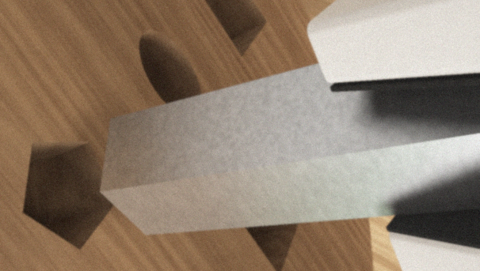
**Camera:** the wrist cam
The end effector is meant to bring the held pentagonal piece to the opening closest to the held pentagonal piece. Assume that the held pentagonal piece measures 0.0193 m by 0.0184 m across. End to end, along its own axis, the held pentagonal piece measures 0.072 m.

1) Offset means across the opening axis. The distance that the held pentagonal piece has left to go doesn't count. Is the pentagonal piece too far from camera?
Yes
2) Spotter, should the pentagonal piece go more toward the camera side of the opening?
Yes
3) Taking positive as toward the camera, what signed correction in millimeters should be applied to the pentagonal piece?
+5 mm
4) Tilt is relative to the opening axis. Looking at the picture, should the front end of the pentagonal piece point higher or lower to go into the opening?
lower
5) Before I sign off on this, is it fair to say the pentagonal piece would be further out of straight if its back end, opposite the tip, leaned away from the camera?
Yes
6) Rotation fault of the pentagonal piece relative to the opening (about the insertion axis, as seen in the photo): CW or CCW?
CW
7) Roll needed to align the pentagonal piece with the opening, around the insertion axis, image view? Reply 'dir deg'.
ccw 2
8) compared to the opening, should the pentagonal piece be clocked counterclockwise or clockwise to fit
counterclockwise
